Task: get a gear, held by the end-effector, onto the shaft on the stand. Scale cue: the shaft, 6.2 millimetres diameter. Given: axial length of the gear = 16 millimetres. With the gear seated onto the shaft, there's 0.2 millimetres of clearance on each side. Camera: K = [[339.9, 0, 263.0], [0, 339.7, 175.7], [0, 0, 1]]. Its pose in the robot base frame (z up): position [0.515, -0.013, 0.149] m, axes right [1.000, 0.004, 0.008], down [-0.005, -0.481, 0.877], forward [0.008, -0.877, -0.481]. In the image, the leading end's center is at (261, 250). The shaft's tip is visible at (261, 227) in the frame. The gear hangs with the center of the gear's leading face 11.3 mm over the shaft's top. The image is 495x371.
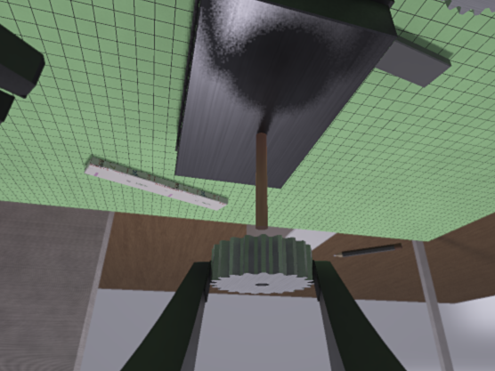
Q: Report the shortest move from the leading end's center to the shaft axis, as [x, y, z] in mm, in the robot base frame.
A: [0.0, 0.0, 0.0]
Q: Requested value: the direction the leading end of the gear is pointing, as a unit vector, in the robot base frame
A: [0.00, 0.00, -1.00]
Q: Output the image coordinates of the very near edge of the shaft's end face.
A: (261, 225)
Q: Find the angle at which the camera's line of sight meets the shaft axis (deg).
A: 70 degrees
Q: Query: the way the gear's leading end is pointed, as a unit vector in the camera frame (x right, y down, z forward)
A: [-0.01, -0.88, 0.48]
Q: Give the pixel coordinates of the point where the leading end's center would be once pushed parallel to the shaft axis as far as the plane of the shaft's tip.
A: (261, 228)
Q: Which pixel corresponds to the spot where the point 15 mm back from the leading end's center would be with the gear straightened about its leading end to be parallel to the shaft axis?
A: (262, 282)
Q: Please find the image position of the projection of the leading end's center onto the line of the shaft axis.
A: (261, 250)
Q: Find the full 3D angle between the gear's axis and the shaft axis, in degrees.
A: 0 degrees
